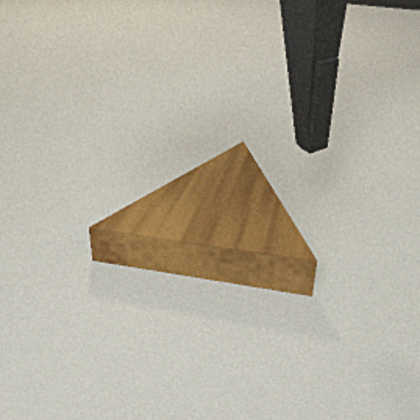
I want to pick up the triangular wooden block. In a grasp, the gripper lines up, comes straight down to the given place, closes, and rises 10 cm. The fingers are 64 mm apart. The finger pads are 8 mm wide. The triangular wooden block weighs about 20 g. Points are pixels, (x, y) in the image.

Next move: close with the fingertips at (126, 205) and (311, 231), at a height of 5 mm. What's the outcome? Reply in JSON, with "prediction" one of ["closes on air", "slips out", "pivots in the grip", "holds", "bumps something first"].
{"prediction": "holds"}
